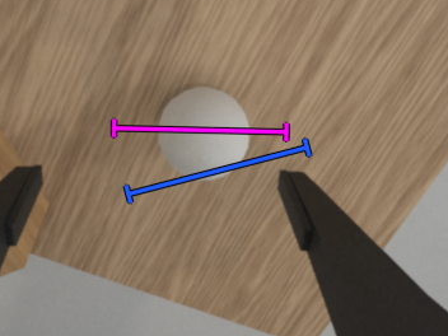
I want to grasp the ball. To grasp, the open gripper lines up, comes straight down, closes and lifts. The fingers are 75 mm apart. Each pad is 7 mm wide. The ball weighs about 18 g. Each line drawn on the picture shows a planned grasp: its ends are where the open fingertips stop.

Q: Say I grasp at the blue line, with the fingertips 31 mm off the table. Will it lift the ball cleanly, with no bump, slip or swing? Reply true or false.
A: false
